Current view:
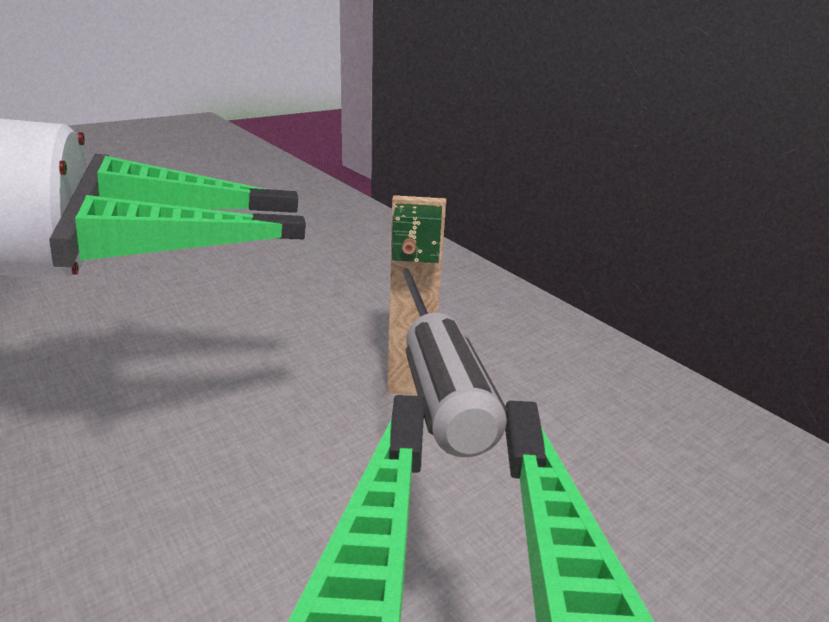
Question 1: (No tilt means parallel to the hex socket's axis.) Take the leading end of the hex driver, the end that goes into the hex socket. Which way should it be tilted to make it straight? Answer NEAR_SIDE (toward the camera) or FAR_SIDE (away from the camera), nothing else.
NEAR_SIDE
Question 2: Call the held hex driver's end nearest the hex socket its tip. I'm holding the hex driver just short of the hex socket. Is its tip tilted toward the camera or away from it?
Away from the camera.
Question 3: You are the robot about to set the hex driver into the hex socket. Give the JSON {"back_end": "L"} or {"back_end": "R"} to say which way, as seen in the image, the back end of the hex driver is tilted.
{"back_end": "R"}
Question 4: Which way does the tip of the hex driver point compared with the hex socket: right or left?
Left
